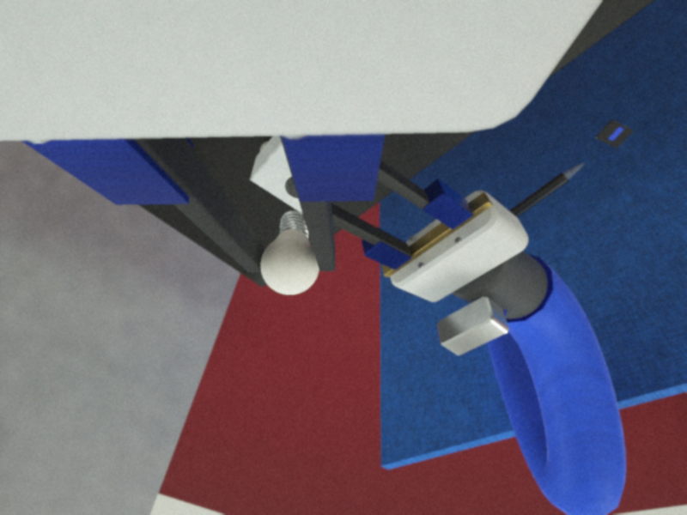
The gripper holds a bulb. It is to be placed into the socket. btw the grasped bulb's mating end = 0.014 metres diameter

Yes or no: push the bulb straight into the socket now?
Yes. It's lined up and straight, so slide it straight in.

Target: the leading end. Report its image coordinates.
[295, 221]

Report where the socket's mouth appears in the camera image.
[299, 187]

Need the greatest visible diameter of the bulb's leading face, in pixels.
28 px

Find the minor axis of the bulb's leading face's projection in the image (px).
21 px

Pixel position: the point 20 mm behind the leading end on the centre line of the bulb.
[292, 249]

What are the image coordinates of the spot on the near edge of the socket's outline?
[300, 175]

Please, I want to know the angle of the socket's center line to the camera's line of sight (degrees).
35°

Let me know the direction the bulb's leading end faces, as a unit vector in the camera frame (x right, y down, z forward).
[0.00, -0.72, 0.69]

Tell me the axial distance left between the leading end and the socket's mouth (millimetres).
28.5 mm

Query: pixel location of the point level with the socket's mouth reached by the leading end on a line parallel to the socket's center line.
[299, 186]

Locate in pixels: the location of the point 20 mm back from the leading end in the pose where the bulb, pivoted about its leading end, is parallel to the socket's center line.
[292, 249]
